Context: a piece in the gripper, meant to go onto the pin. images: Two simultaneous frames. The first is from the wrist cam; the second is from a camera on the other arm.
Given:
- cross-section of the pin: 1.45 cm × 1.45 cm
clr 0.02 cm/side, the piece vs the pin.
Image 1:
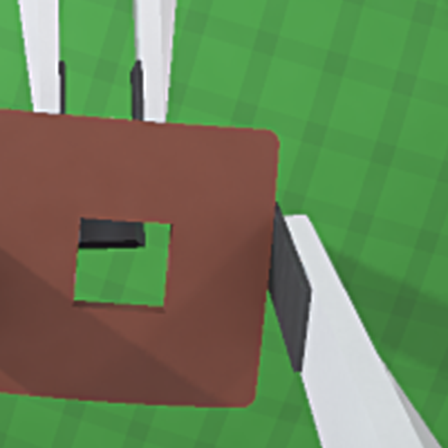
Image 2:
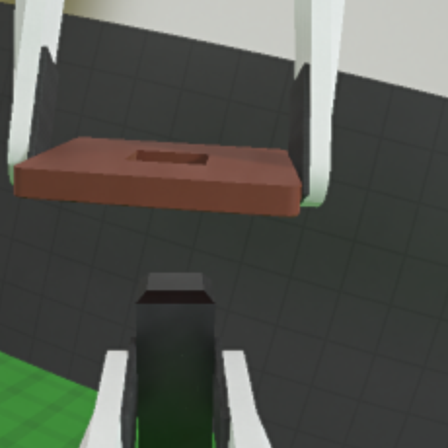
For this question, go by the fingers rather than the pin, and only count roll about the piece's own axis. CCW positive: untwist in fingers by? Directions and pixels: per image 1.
+6°
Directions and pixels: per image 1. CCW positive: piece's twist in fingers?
-6°
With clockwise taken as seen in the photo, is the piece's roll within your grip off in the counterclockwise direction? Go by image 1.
No
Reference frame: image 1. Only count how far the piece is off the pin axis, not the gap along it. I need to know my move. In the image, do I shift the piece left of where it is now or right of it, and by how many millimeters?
Left of it, 1.6 mm
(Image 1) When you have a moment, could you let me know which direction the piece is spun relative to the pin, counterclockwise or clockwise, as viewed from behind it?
Clockwise
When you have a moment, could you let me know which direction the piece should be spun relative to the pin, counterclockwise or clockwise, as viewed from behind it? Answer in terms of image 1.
Counterclockwise
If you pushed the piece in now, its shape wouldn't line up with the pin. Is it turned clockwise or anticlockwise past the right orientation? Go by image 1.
It's turned clockwise past it.
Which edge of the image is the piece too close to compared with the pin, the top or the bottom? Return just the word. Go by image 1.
bottom
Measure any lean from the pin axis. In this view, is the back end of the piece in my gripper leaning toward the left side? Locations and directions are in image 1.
Yes
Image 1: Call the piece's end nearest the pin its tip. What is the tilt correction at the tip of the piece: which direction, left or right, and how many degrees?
Left, 3°
